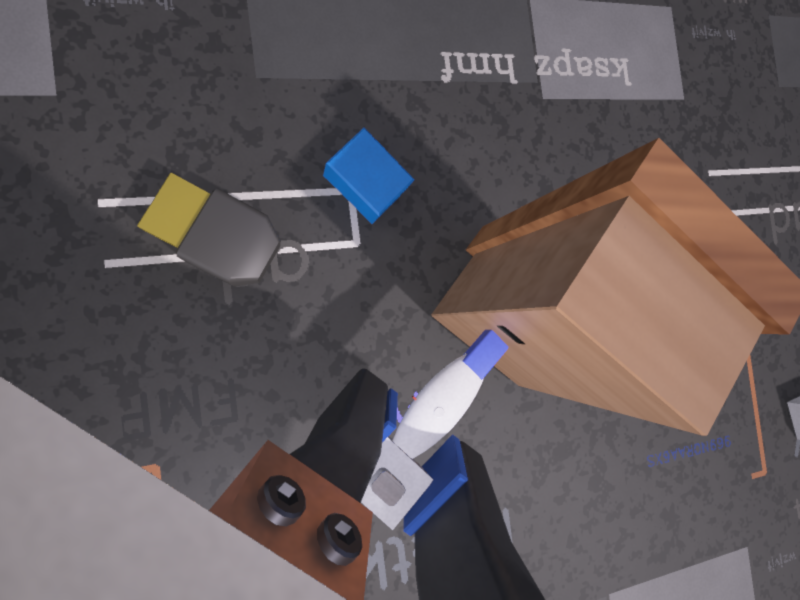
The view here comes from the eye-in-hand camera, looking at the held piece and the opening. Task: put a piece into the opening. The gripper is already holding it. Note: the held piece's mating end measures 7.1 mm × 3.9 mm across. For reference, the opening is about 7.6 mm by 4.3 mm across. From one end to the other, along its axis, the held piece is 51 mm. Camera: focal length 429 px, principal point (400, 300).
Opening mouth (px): (511, 335)
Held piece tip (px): (497, 338)
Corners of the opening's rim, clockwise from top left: (495, 325), (503, 325), (527, 344), (517, 343)
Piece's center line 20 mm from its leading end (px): (447, 396)
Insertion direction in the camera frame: [0.59, -0.79, 0.19]
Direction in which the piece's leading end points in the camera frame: [0.67, -0.71, 0.21]
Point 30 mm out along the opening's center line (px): (441, 439)
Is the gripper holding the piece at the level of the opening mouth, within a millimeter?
Yes
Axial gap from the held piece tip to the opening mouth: 0.5 mm
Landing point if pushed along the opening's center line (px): (498, 336)
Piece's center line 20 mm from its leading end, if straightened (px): (454, 401)
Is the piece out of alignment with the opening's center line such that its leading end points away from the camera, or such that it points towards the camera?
Away
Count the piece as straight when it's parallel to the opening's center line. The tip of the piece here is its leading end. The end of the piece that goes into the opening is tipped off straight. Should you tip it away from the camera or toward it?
toward
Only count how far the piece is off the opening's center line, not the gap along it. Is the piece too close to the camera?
No.
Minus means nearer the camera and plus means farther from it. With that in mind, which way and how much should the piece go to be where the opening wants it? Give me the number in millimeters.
-8.0 mm
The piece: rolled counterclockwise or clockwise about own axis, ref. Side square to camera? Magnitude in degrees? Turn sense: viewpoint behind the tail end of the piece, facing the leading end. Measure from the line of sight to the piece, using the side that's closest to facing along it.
21 degrees clockwise
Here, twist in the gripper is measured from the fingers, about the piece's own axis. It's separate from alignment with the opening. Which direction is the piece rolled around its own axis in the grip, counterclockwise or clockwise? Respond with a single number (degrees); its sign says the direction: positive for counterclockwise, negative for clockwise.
0
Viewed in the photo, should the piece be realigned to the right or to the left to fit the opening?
Right
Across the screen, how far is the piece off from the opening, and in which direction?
2.4 mm to the left
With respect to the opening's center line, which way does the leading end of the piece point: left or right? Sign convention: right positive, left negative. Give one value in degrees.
6
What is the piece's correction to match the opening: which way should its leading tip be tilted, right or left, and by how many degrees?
Left, 6 degrees
